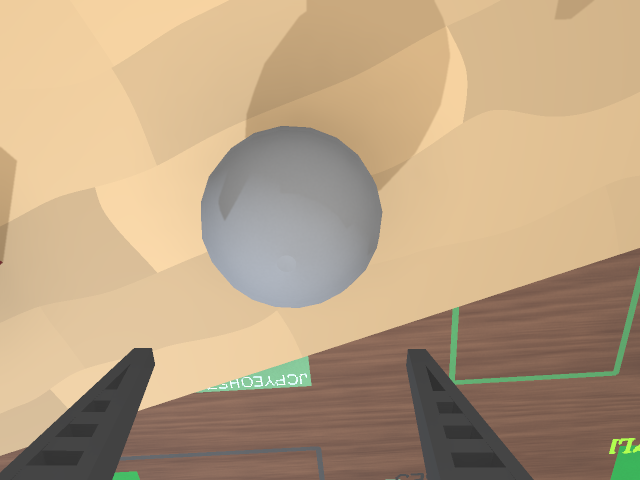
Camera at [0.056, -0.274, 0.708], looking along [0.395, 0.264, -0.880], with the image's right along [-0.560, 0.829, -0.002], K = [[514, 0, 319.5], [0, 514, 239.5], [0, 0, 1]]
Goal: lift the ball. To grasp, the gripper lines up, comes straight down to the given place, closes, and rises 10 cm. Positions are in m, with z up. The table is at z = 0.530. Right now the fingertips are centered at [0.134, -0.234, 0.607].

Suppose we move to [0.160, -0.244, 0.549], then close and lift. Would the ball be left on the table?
Yes

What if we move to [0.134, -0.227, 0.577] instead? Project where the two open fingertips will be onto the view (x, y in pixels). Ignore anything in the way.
[201, 299] and [409, 300]

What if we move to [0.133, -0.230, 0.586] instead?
[188, 310] and [409, 311]

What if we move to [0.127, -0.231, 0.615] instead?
[166, 363] and [440, 364]

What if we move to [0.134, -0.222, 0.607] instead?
[193, 375] and [440, 376]

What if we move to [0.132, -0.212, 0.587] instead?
[240, 338] and [456, 339]

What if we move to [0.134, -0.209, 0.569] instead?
[255, 311] and [449, 312]
